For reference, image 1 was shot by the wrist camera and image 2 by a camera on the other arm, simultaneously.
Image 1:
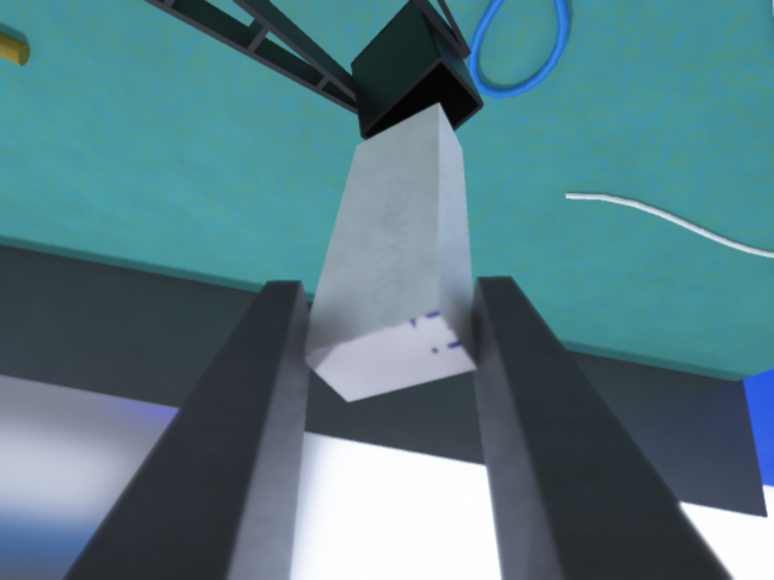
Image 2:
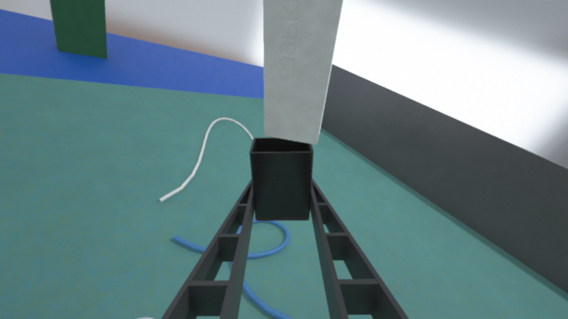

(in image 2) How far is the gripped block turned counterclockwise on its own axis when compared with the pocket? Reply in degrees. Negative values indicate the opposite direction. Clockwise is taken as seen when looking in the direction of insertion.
-13
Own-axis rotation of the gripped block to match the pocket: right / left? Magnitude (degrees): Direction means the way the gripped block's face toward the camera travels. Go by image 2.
13° right
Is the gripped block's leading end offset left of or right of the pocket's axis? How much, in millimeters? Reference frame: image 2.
6.1 mm right
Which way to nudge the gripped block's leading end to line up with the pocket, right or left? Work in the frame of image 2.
left
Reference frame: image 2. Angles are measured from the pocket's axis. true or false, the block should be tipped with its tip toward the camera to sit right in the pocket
true
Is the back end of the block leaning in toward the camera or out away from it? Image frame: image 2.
toward
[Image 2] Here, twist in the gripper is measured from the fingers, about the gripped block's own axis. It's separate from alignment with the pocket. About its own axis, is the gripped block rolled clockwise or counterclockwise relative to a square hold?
counterclockwise
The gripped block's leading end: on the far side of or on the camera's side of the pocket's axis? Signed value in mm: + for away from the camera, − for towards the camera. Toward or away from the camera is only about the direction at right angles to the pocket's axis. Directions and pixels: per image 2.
0.2
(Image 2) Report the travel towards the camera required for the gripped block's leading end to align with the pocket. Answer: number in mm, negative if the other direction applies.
0.2
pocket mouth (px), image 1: x=421, y=119
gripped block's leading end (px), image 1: x=409, y=147
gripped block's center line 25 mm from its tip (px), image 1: x=404, y=193
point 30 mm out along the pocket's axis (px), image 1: x=440, y=184
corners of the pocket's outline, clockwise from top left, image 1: x=364, y=134, x=441, y=61, x=479, y=105, x=404, y=168
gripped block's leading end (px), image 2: x=293, y=132
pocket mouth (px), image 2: x=281, y=144
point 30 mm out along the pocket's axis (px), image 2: x=280, y=85
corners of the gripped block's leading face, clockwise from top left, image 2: x=272, y=120, x=320, y=128, x=316, y=145, x=264, y=135
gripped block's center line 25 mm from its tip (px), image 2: x=297, y=84
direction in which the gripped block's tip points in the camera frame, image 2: [-0.04, 0.75, 0.66]
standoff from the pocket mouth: 6.8 mm
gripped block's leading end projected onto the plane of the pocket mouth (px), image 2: x=293, y=144
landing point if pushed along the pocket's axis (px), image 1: x=406, y=133
